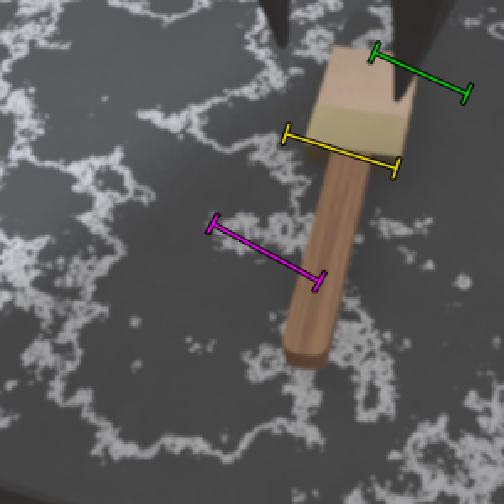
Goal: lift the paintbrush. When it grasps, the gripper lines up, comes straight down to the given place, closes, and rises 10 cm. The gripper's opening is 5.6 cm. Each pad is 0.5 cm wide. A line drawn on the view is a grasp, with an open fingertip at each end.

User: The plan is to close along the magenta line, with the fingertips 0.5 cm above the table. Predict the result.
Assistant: A finger hits the paintbrush on the way in.
